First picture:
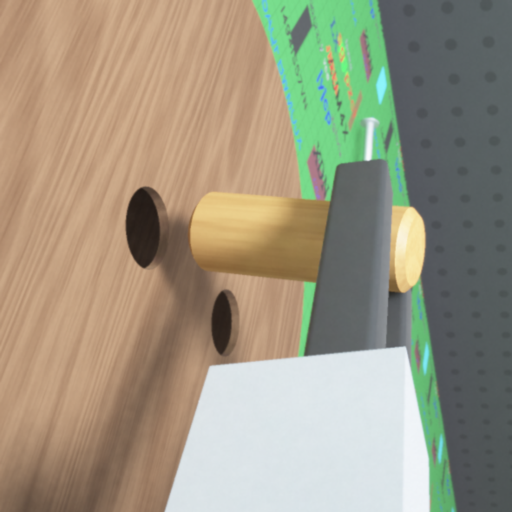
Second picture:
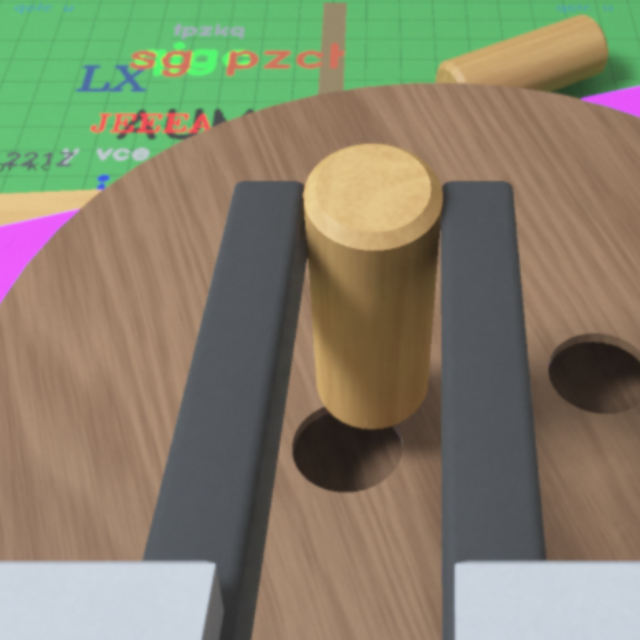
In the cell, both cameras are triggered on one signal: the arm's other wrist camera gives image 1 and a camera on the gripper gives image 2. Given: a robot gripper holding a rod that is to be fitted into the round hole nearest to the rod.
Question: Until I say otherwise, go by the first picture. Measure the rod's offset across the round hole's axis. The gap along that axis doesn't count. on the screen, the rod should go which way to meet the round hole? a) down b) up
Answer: b
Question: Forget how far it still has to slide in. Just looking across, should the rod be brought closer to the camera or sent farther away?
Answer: closer
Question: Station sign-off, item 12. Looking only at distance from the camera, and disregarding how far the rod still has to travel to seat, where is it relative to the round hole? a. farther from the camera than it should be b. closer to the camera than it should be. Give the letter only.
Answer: a
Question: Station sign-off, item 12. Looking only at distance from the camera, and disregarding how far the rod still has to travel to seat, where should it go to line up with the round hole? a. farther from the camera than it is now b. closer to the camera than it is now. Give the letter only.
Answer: b
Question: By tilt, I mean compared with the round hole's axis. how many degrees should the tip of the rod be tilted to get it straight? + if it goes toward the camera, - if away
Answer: +6°
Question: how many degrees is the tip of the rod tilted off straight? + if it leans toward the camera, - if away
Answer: -6°
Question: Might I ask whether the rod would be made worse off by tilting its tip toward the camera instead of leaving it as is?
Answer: No
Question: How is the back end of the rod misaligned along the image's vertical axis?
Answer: Tilted down
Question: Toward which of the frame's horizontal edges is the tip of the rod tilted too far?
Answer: Toward the top edge
